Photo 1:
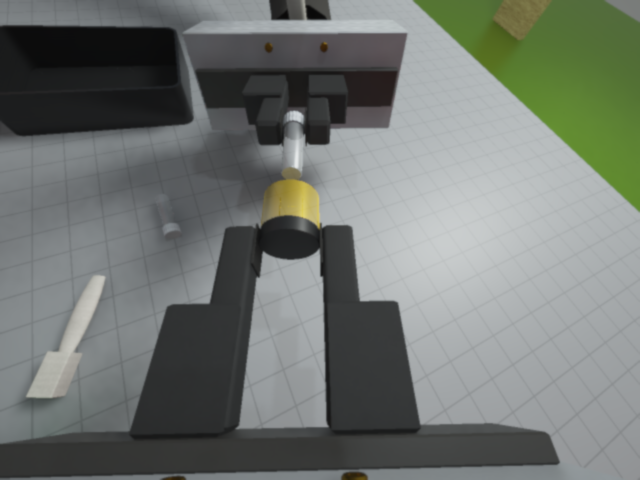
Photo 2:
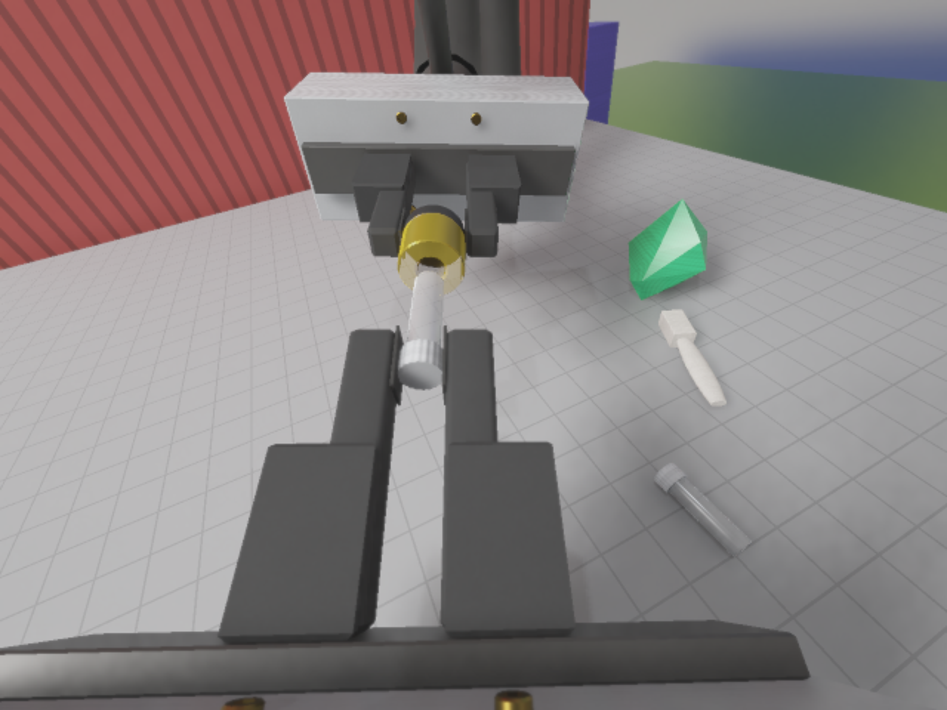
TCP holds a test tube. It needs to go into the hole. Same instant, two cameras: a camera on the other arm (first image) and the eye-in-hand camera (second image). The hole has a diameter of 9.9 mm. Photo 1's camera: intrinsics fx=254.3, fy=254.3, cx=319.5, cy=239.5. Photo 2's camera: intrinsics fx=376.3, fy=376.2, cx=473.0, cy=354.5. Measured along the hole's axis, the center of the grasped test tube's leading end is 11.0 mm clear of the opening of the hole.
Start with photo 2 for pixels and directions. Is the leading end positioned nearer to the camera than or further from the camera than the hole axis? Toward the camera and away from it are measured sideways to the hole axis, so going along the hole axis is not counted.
Nearer
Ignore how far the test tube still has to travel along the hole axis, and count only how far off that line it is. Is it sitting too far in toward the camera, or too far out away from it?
Too far in toward the camera
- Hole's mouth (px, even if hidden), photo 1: (291, 198)
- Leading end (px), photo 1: (291, 174)
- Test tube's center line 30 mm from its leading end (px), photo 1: (293, 131)
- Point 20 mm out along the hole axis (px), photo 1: (293, 165)
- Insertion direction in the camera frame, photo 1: [0.02, 0.85, -0.52]
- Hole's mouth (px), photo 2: (431, 270)
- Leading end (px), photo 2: (429, 282)
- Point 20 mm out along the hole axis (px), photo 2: (427, 309)
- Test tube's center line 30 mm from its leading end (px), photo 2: (423, 351)
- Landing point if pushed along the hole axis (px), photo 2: (431, 261)
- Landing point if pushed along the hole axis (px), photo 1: (290, 193)
